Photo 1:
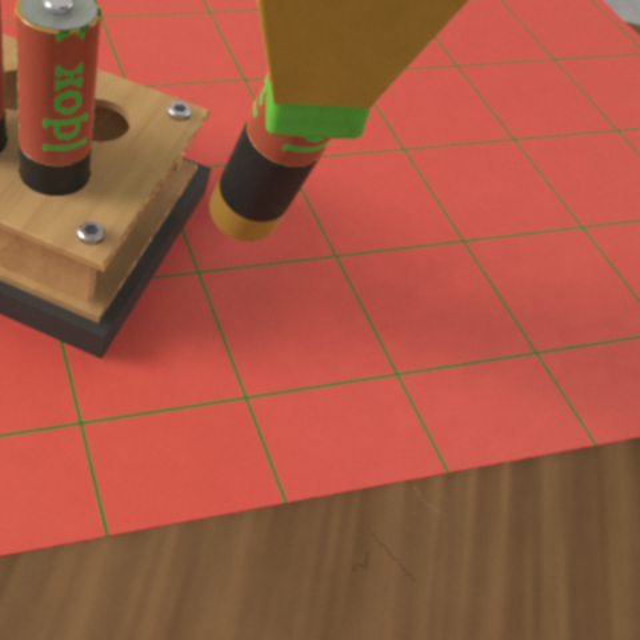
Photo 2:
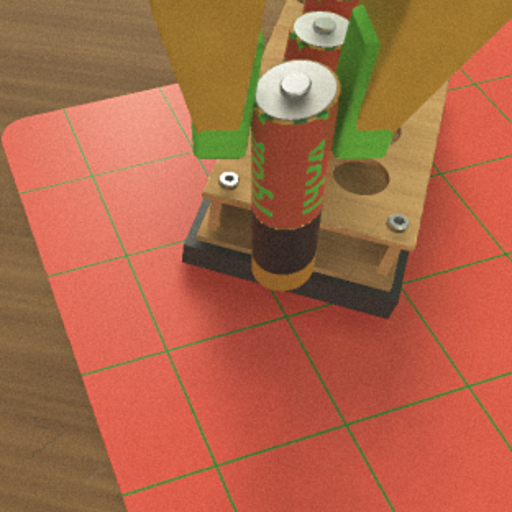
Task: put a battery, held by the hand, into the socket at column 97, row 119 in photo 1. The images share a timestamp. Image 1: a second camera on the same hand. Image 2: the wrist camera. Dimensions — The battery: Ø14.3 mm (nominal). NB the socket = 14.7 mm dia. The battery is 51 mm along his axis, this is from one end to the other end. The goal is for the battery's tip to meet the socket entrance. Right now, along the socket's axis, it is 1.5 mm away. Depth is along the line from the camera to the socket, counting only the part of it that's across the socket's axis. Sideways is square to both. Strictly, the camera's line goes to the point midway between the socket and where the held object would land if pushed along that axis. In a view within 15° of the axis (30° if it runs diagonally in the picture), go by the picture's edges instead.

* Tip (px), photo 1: x=243, y=212
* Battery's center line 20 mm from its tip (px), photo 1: x=280, y=144
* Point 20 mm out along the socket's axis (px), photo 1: x=104, y=33
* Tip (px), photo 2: x=282, y=266
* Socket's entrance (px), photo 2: x=361, y=175
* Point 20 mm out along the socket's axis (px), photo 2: x=389, y=107
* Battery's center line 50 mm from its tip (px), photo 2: x=295, y=89
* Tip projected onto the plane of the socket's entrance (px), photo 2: x=281, y=270
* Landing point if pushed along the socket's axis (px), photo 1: x=241, y=217

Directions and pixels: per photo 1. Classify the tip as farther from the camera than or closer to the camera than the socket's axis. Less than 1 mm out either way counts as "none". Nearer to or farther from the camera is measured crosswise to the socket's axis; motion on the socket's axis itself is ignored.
Closer

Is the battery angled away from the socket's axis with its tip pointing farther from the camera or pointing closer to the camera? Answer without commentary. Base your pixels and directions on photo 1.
Farther

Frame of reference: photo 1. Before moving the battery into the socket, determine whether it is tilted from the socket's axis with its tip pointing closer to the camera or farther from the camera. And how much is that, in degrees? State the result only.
Farther, 10 degrees
